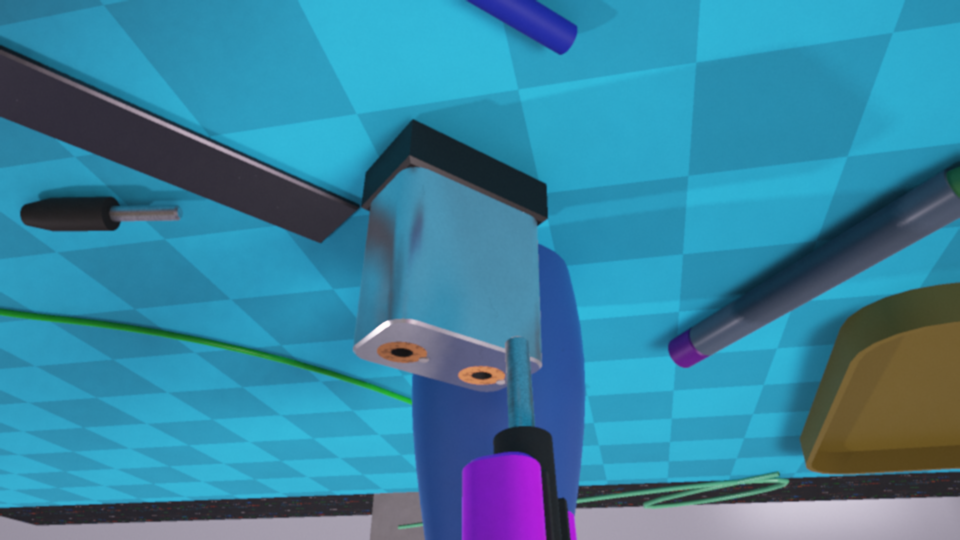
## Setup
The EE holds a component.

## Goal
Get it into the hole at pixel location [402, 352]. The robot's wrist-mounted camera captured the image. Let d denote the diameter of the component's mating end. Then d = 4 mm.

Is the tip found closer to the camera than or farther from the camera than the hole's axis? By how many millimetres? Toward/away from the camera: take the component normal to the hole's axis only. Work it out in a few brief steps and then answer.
Tip at [516, 341], hole at [402, 352]
Gap along the axis ≈ 7.9 mm
Pushed straight in, it lands at [516, 299]
Its miss has a component of 56.6 px closer to the camera
Scale that way ≈ 2.39 px/mm
Offset = 56.6 / 2.39 = 23.7 mm
Answer: 23.7 mm closer
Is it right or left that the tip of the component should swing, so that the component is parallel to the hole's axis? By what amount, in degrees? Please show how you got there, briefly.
Tip at [516, 341]
10 mm back along its center line: [519, 393]
If it were straight, that would be at [517, 398]
The difference has a component of 1.3 px right
At about 6.3 px/mm, that's 1.3 / 6.3 = 0.2 mm
Its back end leans asin(0.2 / 10) = 1° that way, so its tip points left
Answer: 1° right
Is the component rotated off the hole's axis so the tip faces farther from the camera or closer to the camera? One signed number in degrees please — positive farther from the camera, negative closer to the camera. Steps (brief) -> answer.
If it were straight, the component would be seen about 65° from end-on
It's seen about 55° from end-on
Its back end leans 65 - 55 = 10° closer to the camera, so its tip points farther from the camera
Answer: +10
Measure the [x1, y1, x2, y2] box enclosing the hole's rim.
[390, 347, 413, 357]
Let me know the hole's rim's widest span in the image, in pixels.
23
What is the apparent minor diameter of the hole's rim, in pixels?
9
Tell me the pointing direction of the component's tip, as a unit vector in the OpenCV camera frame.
[-0.01, -0.75, 0.66]
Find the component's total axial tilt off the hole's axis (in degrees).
10
